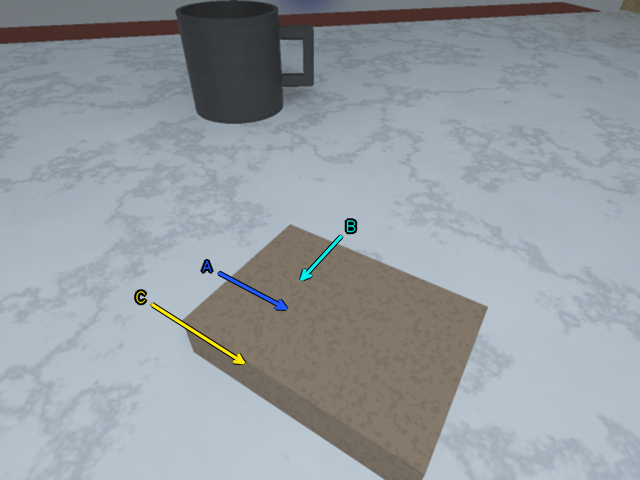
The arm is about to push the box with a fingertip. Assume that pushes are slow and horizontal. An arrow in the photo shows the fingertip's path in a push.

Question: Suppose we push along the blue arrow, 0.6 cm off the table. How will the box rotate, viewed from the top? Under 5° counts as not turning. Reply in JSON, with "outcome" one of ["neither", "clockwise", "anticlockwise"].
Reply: {"outcome": "neither"}
